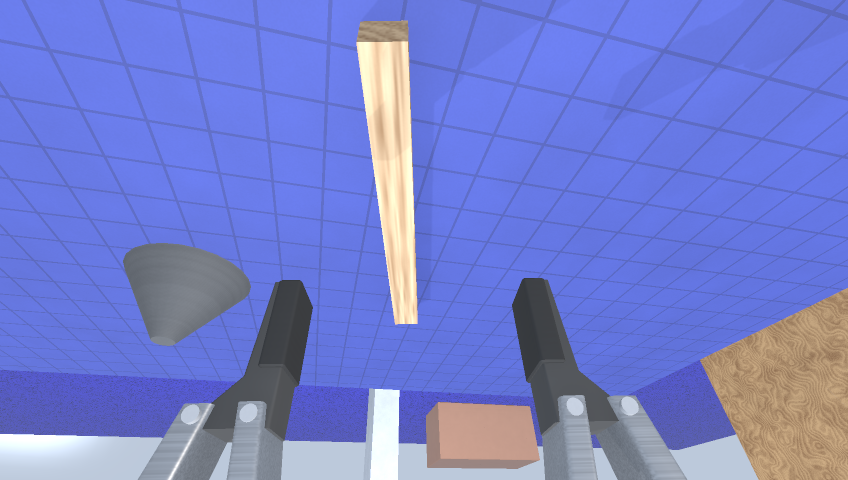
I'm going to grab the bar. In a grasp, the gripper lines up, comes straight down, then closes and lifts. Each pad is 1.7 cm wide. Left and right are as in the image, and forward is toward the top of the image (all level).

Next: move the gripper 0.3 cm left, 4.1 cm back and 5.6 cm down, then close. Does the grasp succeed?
Yes.

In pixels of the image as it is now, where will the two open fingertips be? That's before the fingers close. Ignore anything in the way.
[338, 242] and [478, 242]

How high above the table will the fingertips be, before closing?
1.1 cm

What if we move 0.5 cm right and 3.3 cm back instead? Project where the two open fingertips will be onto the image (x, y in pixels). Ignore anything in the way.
[339, 334] and [514, 332]

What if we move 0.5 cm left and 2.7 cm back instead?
[312, 327] and [493, 325]
